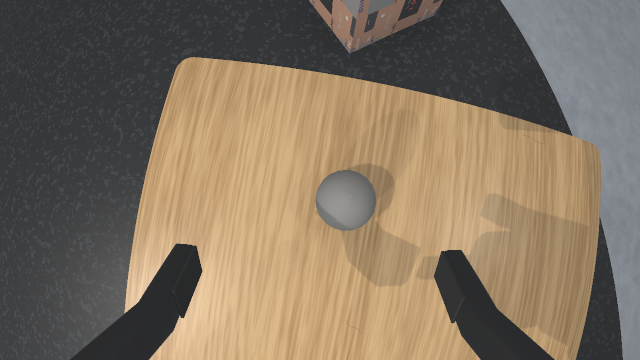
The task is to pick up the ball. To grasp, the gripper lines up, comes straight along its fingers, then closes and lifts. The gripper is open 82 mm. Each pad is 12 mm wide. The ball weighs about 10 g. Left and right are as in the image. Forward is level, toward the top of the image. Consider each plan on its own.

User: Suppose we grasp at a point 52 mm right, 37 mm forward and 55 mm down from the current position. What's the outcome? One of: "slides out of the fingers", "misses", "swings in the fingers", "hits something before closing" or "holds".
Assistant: hits something before closing

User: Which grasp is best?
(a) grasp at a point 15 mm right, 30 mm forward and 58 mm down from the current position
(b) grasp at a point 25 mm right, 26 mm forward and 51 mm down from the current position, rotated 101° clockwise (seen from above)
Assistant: (a)

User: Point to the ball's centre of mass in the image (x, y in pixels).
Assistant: (345, 200)
